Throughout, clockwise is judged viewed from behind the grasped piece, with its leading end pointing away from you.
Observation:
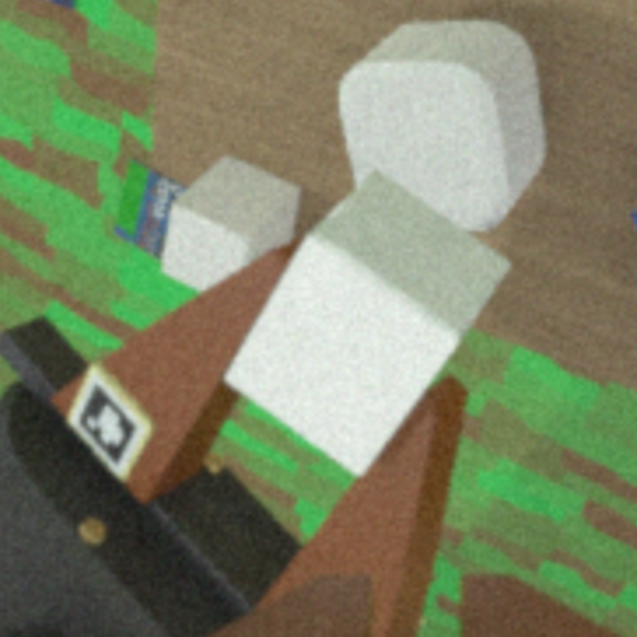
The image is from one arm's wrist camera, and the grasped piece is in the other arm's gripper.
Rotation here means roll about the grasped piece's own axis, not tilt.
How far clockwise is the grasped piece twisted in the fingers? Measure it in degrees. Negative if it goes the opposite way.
15

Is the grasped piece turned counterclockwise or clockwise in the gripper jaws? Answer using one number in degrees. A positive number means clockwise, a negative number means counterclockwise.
15
